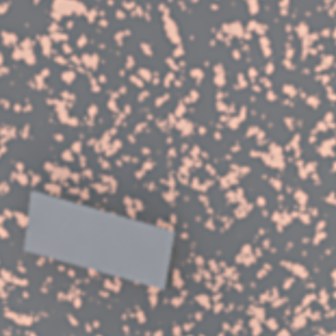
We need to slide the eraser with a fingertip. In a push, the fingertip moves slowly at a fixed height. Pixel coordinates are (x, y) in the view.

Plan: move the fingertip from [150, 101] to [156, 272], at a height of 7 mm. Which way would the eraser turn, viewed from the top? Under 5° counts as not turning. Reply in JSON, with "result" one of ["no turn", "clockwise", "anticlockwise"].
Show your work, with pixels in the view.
In the view, it goes mostly down.
The center of mass is at [103, 242].
The push's line passes right of the center of mass.
Pushing down, right of the center of mass, turns it clockwise.
Answer: {"result": "clockwise"}
